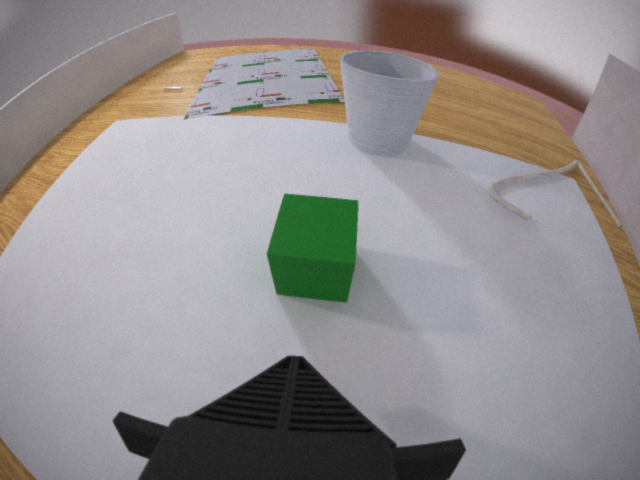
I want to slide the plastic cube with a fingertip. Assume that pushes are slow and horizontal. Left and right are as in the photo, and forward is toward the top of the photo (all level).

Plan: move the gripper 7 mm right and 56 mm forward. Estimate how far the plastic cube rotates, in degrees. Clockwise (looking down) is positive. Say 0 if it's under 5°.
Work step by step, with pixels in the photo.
The push goes from (295, 363) to (313, 259).
In the photo, it goes mostly up.
The center of mass is at (316, 249). Projected to the push's height, it's at (316, 241).
The push's line passes through the center of mass.
Pushing up, through the center of mass, slides it with almost no turn.
Answer: 0
